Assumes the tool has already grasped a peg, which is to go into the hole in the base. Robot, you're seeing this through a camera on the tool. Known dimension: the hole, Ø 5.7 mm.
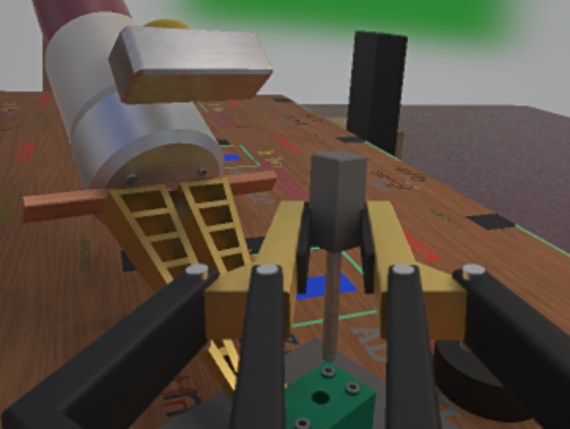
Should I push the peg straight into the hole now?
Not yet. Tilt the peg's tail end 2° right and 5° toward the camera, pivoting on its tip. Shift the peg 1 mm left and 4 mm toward the camera. Then guide it straight in.
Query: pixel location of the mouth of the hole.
(320, 397)
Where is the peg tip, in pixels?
(328, 361)
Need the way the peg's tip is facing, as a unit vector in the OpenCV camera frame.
[-0.05, 1.00, 0.08]
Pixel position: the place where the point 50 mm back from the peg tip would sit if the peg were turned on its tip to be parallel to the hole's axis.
(343, 204)
